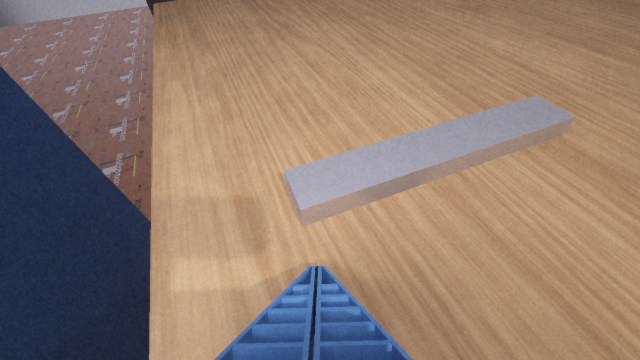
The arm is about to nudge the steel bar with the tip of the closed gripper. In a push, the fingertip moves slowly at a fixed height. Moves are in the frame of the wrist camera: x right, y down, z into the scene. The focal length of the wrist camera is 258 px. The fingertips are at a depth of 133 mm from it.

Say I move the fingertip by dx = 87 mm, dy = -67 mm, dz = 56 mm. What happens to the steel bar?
It slides, and turns clockwise by about 10° (seen from above).

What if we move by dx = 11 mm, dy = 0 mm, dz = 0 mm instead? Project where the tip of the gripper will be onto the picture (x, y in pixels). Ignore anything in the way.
[337, 276]

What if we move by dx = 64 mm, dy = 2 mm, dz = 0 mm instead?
[441, 280]
